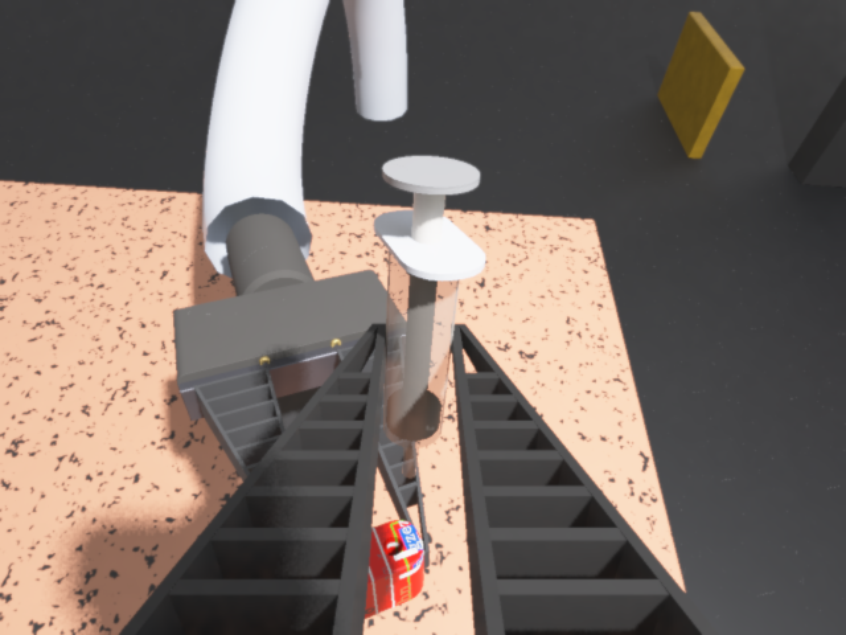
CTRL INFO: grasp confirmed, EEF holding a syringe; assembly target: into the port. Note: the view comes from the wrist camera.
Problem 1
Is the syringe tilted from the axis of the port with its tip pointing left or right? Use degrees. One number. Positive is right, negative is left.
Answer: -5

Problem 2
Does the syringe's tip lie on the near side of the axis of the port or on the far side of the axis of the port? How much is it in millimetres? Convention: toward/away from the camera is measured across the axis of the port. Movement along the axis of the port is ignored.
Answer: 5.1 mm to the far side
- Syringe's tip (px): (409,472)
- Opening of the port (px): (393,546)
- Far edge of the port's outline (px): (392,536)
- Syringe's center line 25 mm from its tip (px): (413,411)
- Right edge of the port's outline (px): (403,545)
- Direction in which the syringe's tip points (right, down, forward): [-0.06, 0.84, 0.55]
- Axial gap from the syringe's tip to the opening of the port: 28.3 mm
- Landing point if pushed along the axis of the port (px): (411,530)
